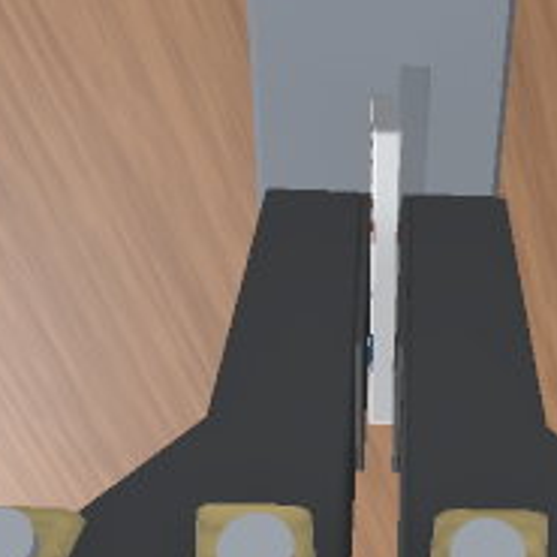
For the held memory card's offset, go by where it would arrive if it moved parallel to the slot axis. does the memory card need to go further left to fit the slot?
no
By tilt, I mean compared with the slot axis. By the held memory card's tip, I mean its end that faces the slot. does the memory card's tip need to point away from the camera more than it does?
no
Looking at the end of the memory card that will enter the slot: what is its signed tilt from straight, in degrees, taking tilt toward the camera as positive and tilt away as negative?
-20°
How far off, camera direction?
1 mm too far from the camera.
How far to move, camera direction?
1 mm toward the camera.
